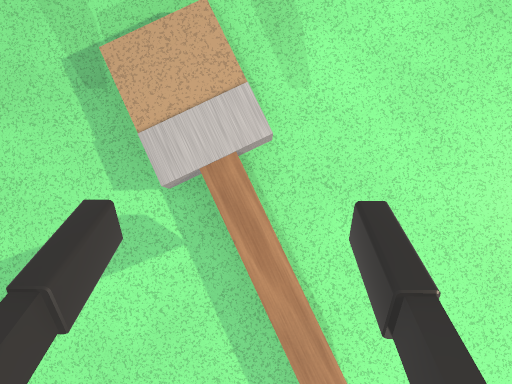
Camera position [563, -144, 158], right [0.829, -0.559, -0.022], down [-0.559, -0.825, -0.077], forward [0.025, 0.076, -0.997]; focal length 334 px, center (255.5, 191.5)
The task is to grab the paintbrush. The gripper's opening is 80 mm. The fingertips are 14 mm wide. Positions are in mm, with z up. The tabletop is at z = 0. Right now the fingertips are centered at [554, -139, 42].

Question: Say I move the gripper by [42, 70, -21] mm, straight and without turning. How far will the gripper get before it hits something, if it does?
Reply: All the way

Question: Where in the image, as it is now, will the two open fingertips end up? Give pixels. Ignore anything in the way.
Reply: [136, 27] and [324, 26]

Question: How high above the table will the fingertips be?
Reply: 22 mm
